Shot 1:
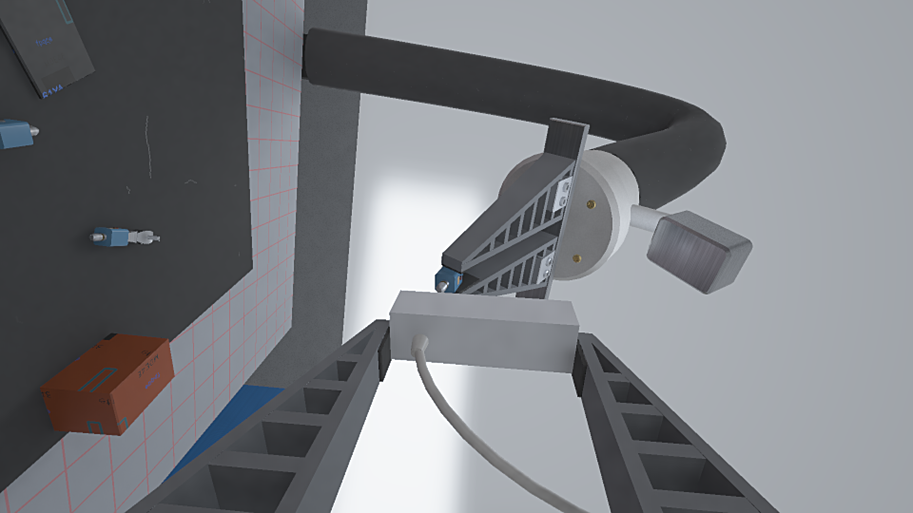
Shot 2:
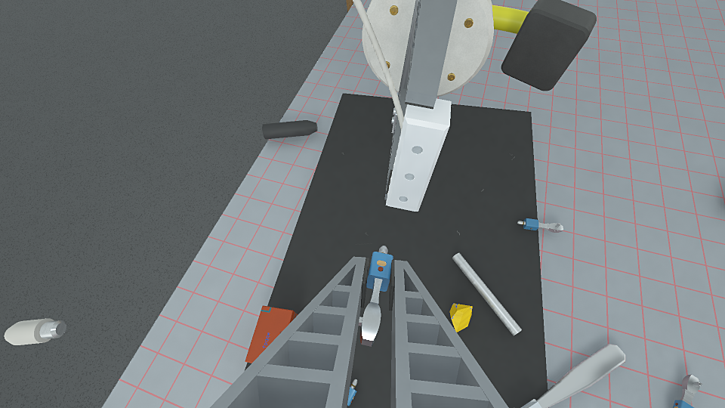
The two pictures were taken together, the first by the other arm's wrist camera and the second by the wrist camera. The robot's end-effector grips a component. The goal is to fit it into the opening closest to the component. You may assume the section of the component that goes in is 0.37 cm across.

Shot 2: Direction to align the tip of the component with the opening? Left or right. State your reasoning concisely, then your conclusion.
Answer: Leading end at [384, 247], opening at [403, 199]
Gap along the axis ≈ 26.9 mm
Pushed straight in, it lands at [393, 197]
Its miss has a component of 10.3 px left
Scale that way ≈ 2.15 px/mm
Offset = 10.3 / 2.15 = 4.8 mm
So: Right

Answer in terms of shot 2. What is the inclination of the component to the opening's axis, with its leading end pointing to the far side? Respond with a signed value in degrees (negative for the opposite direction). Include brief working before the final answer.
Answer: If it were straight, the component would be seen about 61° from end-on
It's seen about 49° from end-on
Its back end leans 61 - 49 = 12° to the near side, so its leading end points to the far side
So: 12

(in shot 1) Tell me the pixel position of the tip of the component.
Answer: [439, 290]

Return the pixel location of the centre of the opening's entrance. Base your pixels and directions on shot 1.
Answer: [429, 313]

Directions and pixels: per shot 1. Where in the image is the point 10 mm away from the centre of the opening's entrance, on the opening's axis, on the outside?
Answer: [433, 299]

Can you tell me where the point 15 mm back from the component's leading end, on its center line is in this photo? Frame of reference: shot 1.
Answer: [450, 276]

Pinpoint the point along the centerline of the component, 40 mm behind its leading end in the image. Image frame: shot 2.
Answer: [367, 338]

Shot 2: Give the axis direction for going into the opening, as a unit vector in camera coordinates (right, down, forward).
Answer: [0.19, -0.79, 0.59]

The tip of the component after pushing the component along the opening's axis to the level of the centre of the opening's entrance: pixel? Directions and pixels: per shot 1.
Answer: [428, 326]
